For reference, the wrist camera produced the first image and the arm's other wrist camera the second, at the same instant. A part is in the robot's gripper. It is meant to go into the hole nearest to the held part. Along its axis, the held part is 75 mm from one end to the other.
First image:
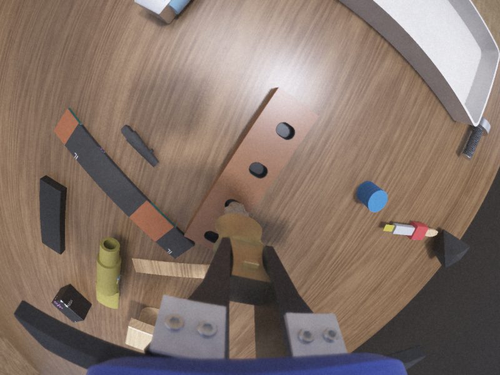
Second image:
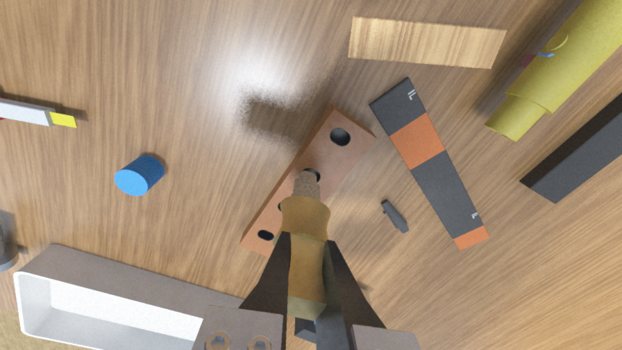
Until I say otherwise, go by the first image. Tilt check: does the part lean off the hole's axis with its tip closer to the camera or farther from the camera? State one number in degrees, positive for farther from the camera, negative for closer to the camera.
5
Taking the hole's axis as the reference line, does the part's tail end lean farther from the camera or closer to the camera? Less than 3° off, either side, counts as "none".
Closer
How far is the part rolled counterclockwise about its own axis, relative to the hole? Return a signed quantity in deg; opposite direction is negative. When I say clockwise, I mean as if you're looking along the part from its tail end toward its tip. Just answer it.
12
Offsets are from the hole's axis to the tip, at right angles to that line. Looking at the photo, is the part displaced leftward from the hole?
No
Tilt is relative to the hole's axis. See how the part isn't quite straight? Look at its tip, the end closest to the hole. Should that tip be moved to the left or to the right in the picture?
Right
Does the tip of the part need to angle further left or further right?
Further right
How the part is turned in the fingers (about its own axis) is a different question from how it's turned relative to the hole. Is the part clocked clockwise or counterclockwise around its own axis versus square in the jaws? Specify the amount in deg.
5° clockwise
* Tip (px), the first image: (236, 207)
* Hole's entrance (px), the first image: (233, 206)
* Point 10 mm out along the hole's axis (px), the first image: (233, 214)
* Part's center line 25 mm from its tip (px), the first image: (238, 225)
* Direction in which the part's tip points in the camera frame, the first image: [-0.10, -0.32, 0.94]
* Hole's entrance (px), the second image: (311, 175)
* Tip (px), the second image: (307, 176)
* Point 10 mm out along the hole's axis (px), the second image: (311, 184)
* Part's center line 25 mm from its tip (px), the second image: (306, 205)
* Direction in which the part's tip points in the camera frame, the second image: [0.03, -0.58, 0.81]
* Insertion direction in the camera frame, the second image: [-0.01, -0.51, 0.86]
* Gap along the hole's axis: 1.0 mm
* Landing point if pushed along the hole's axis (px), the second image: (307, 175)
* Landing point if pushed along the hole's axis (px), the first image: (236, 206)
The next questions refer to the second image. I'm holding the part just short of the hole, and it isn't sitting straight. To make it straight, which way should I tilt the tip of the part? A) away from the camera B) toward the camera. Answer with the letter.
A
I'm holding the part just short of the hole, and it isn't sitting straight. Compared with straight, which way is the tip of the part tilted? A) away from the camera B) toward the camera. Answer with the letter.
B
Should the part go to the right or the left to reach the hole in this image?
The right
